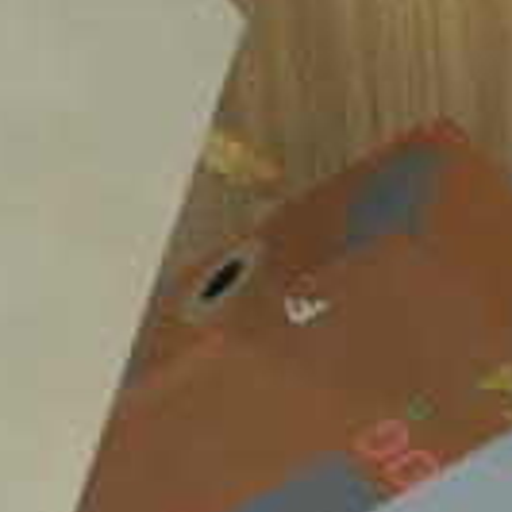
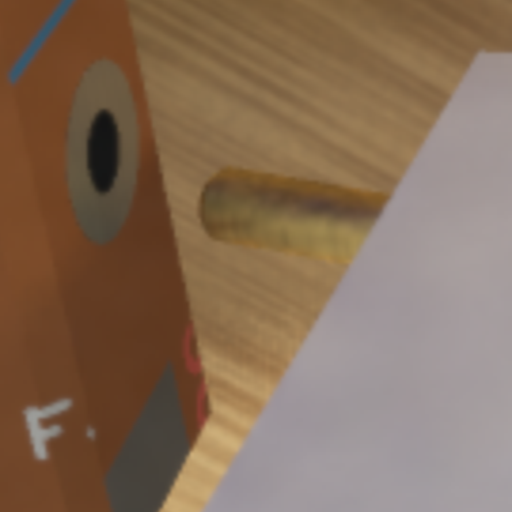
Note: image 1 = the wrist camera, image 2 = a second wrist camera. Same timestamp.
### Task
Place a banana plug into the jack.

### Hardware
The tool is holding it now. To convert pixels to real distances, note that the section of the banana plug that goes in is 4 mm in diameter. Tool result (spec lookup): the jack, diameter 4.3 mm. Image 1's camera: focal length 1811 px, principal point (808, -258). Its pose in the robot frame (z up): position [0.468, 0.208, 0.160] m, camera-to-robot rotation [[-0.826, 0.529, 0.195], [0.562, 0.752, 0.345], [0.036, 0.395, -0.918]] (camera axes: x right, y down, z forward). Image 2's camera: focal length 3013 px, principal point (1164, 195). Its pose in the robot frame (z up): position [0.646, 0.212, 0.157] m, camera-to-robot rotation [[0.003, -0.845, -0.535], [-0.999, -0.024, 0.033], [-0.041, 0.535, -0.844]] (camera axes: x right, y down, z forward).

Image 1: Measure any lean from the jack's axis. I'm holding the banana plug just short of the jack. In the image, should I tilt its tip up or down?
Down
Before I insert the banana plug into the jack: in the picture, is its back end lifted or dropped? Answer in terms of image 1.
Dropped
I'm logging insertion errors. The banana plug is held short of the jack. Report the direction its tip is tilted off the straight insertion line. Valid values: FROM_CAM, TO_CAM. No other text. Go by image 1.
FROM_CAM
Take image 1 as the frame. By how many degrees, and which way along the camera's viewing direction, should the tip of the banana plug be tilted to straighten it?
10.9° toward the camera
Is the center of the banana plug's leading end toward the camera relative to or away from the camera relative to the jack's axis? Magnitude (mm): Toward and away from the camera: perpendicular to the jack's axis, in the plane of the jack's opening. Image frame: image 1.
0.4 mm away
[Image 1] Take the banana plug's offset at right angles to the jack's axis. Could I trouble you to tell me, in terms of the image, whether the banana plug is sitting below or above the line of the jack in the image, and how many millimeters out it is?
Above, 7.7 mm
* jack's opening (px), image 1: (223, 280)
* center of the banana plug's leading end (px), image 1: (265, 190)
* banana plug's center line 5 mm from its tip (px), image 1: (226, 159)
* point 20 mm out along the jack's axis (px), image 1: (63, 126)
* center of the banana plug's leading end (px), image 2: (212, 201)
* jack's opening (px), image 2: (102, 151)
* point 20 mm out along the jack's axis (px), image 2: (498, 161)
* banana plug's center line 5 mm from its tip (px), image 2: (299, 217)
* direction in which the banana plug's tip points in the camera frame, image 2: [-0.97, -0.16, 0.20]
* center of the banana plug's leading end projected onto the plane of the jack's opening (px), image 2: (155, 200)
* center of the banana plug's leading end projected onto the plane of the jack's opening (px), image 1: (288, 212)
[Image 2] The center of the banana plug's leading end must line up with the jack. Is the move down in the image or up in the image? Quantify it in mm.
2.5 mm up
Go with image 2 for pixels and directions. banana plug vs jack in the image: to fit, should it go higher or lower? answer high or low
high
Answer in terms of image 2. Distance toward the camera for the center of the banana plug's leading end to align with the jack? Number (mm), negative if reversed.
7.3
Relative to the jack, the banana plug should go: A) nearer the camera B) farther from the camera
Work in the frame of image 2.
A
